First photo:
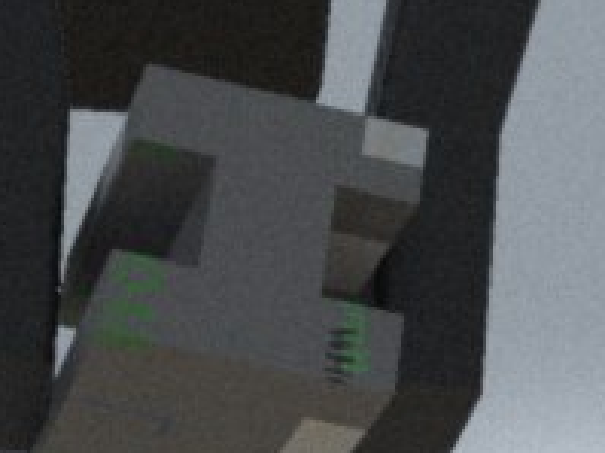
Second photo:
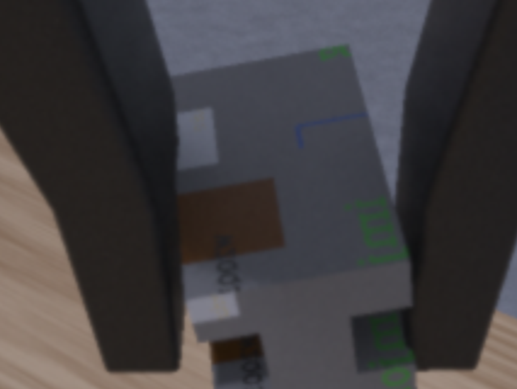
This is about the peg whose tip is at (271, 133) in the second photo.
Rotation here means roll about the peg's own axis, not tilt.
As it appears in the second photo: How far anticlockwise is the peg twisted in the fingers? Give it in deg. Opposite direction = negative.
7
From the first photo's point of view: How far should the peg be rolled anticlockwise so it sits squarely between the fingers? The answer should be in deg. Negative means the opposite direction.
7
